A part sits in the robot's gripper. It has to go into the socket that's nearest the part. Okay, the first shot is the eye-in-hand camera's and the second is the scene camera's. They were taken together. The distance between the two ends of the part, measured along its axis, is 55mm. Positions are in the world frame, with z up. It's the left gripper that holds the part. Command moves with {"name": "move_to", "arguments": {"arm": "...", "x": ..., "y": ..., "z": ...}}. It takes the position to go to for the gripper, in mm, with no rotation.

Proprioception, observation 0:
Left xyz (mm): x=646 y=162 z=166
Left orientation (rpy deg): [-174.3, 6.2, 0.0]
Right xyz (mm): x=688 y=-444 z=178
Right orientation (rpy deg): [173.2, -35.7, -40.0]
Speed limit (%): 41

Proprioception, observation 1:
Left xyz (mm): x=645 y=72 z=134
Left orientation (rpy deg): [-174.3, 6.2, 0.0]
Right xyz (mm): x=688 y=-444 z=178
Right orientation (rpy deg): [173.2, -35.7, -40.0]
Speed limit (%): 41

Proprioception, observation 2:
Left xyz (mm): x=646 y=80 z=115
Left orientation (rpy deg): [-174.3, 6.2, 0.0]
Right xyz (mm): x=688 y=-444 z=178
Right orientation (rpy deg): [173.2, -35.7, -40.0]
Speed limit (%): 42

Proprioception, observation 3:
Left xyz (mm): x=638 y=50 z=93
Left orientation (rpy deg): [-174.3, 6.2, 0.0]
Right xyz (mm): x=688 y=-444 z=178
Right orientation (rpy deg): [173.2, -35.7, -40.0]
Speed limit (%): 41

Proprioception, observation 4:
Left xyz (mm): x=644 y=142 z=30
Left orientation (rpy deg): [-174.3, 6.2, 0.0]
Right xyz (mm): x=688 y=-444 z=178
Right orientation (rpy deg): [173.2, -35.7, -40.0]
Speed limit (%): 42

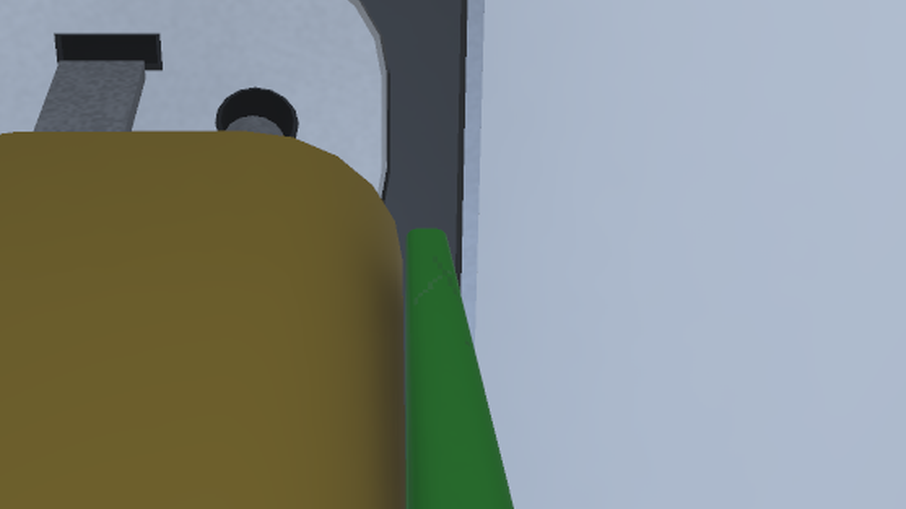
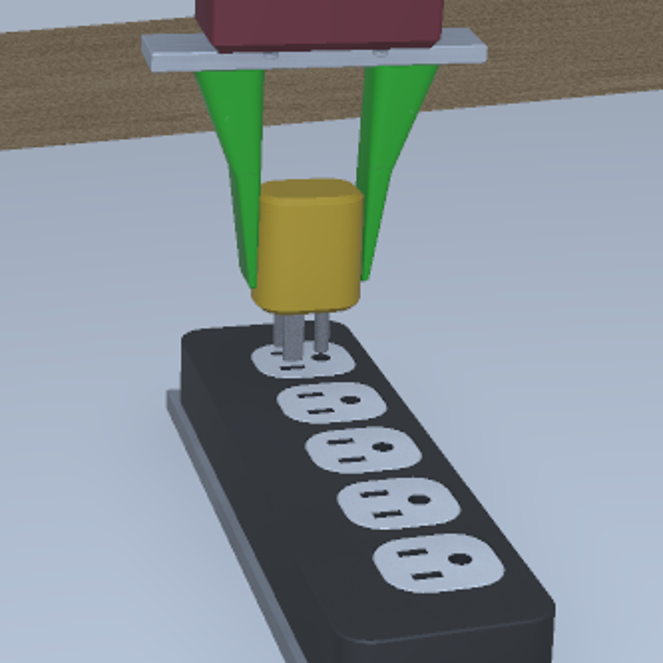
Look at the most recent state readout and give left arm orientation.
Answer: [-174.3, 6.2, 0.0]

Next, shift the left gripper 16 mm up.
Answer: {"name": "move_to", "arguments": {"arm": "left", "x": 644, "y": 142, "z": 46}}
